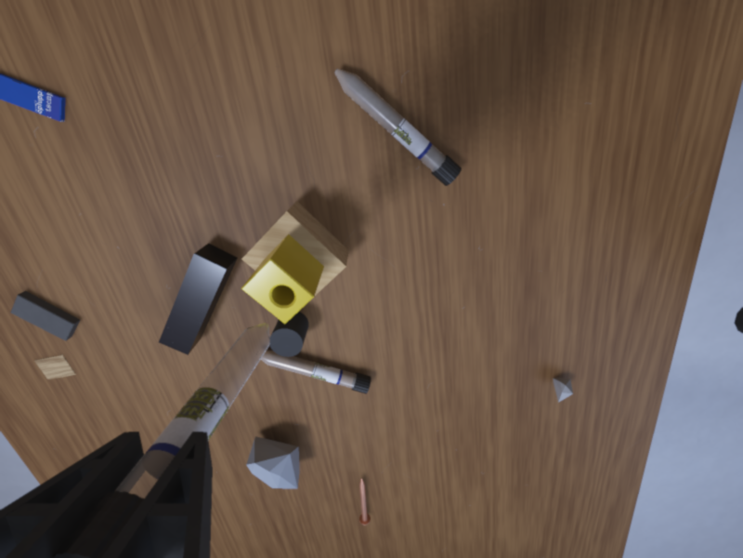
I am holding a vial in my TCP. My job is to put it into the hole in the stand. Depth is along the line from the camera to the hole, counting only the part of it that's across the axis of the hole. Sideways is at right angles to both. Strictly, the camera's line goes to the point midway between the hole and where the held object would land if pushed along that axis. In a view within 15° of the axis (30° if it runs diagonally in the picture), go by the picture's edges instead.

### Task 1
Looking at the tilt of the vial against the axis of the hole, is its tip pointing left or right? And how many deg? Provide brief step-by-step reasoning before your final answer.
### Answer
Tip at (265, 325)
50 mm back along its center line: (214, 397)
If it were straight, that would be at (228, 398)
The difference has a component of 12.8 px left
At about 2.84 px/mm, that's 12.8 / 2.84 = 4.5 mm
Its back end leans asin(4.5 / 50) = 5° that way, so its tip points right
Answer: 5 deg right

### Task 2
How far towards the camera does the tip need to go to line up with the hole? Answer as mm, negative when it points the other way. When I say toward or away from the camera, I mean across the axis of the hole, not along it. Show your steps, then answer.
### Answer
Tip at (265, 325), hole at (282, 296)
Gap along the axis ≈ 39.1 mm
Pushed straight in, it lands at (283, 291)
Its miss has a component of 5.2 px towards the camera
Scale that way ≈ 1.49 px/mm
Offset = 5.2 / 1.49 = 3.5 mm
Answer: -3.5
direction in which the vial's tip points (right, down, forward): [0.10, -0.40, 0.91]
